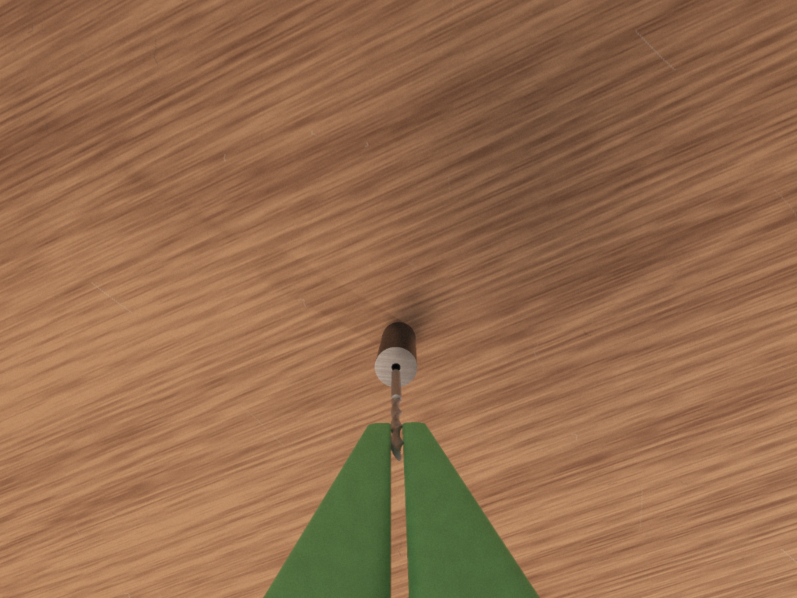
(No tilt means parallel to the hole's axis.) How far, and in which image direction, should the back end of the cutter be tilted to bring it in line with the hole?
2° to the left
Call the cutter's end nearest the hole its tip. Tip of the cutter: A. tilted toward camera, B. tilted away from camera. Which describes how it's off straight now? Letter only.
B
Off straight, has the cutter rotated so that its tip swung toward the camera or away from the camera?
Away from the camera
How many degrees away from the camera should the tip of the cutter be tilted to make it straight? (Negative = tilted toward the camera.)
-4°
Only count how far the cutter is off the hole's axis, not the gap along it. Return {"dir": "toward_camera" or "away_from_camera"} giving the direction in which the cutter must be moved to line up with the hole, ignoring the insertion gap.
{"dir": "away_from_camera"}
